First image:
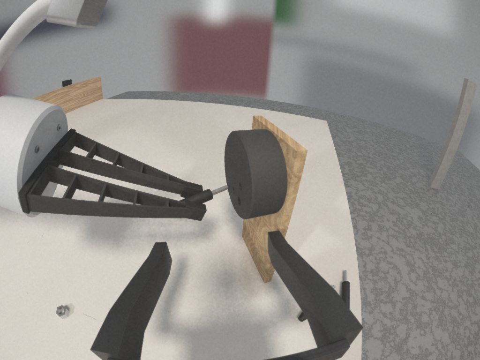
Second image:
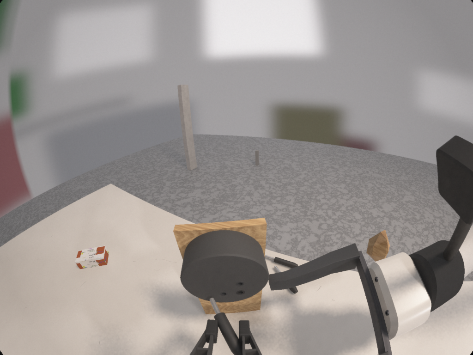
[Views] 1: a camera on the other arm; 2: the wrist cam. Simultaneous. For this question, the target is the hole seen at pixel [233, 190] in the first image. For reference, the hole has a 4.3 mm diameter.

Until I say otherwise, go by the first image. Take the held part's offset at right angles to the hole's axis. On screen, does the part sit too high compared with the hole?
Yes

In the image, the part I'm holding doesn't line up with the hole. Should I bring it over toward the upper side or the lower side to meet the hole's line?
lower

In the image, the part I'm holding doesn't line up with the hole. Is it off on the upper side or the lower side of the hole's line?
upper

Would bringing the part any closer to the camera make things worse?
No

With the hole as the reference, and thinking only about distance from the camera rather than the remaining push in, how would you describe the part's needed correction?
Closer to the camera

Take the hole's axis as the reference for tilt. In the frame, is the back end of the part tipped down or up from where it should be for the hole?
down

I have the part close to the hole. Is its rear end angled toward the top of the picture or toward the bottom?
Bottom

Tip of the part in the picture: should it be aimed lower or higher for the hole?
lower

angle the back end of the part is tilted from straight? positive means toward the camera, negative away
+17°
